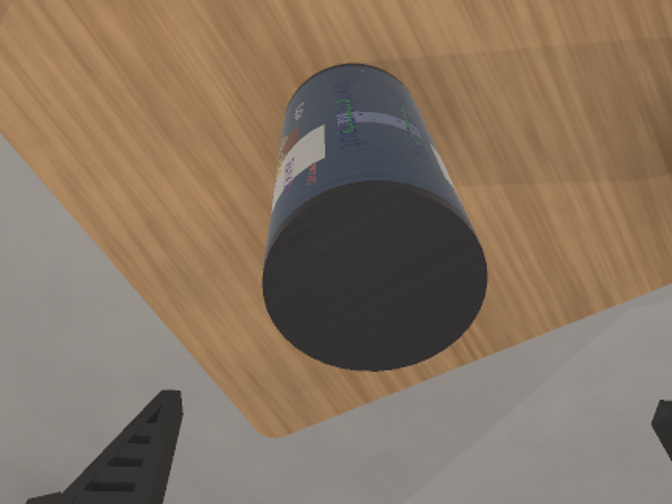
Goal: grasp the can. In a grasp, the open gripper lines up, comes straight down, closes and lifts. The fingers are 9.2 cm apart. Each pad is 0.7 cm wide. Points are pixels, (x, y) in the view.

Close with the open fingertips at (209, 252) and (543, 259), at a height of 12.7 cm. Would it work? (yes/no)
no
